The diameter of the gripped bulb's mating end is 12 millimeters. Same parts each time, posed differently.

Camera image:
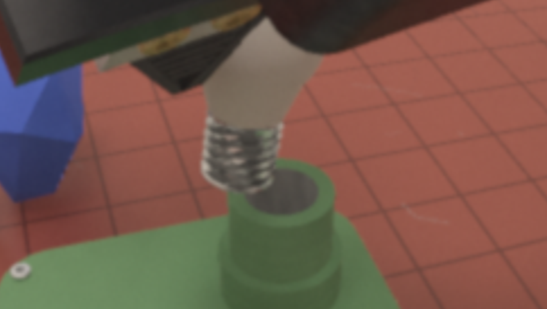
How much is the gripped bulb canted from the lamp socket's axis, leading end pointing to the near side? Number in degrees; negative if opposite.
6
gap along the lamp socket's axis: 7 mm

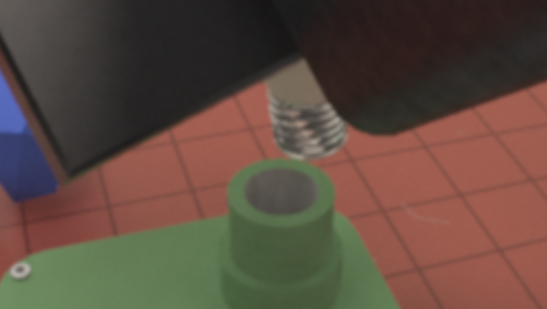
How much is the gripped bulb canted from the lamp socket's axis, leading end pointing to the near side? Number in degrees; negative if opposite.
-8
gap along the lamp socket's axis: 13 mm

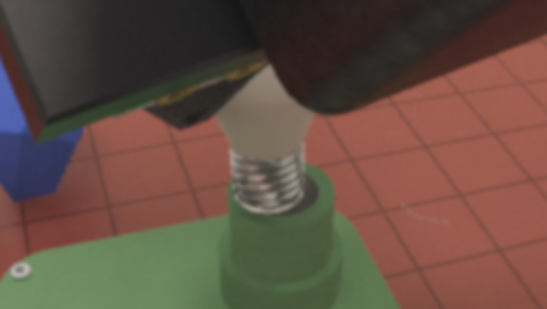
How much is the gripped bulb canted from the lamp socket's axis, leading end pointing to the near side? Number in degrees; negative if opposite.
-3
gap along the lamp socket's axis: 1 mm

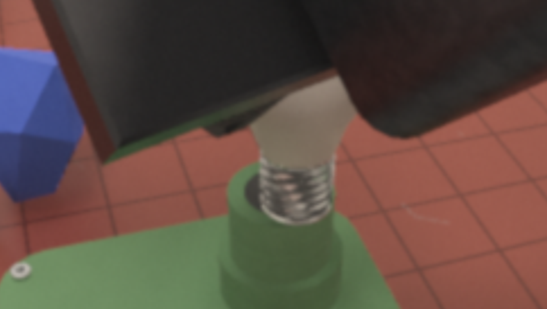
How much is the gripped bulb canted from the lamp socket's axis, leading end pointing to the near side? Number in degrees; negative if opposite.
0
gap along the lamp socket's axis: 0 mm

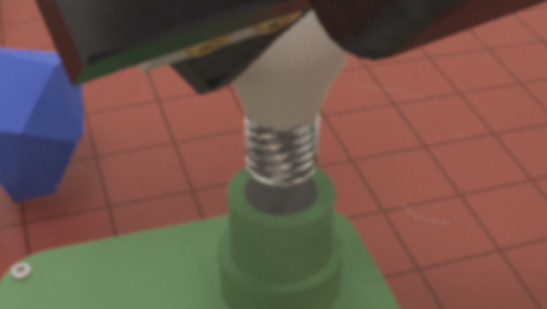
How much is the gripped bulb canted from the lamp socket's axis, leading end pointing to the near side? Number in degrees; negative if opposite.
0
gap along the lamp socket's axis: 5 mm

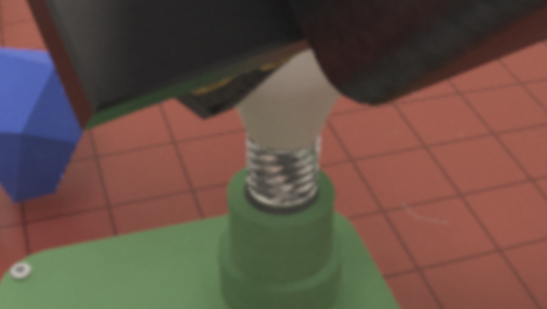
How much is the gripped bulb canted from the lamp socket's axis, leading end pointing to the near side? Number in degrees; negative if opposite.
0
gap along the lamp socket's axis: 1 mm

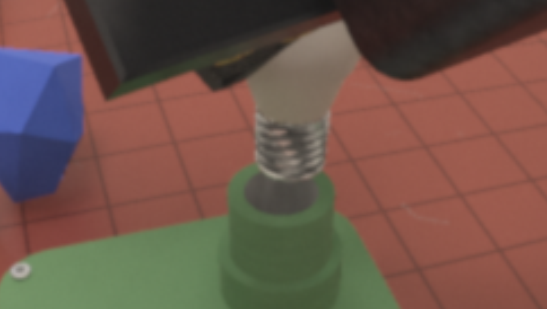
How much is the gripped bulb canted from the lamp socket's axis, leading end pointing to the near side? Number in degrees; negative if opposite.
-2
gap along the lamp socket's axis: 5 mm

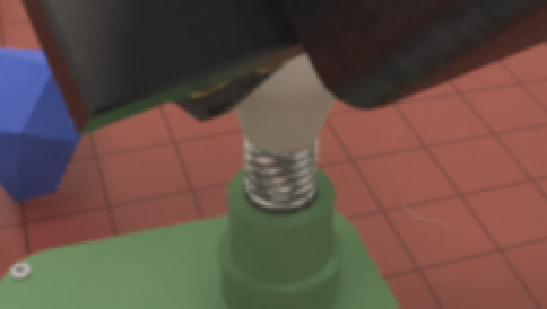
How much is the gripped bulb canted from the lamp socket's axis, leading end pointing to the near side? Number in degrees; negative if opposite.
0
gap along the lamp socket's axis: 1 mm
